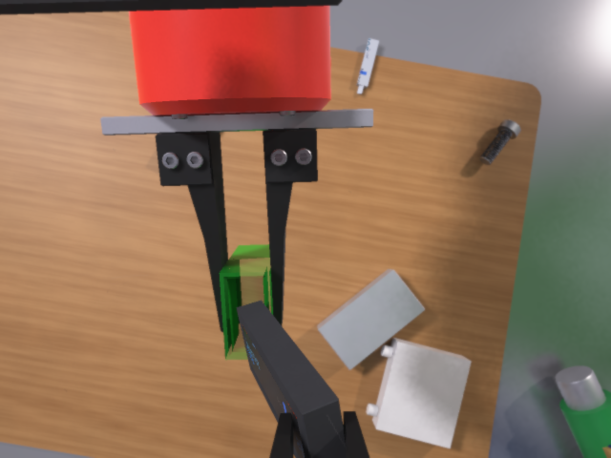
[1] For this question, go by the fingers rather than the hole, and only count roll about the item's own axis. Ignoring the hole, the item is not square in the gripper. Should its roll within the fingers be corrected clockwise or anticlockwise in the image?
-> Clockwise
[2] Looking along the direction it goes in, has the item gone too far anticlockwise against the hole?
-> Yes
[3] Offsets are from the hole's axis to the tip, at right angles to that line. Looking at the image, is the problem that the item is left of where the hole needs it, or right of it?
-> It's right of it.
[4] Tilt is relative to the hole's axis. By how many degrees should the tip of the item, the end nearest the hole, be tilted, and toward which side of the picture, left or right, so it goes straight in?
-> 21° to the right
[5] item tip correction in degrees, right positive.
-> 21
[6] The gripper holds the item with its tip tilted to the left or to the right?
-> The tip is tilted to the left.
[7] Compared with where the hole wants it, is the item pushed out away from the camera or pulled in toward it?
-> Pushed out
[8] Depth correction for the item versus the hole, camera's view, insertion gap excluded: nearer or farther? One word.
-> nearer
